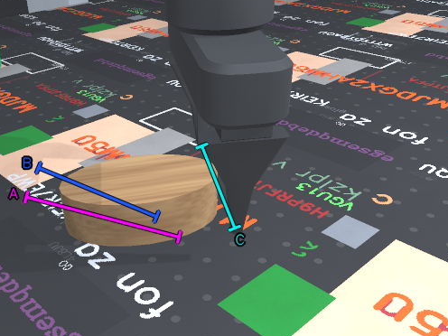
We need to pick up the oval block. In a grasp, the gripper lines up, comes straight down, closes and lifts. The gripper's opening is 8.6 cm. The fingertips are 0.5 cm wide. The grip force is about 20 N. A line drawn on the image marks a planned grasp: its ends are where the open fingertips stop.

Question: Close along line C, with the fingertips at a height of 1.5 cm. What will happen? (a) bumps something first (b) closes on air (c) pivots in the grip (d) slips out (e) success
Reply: d
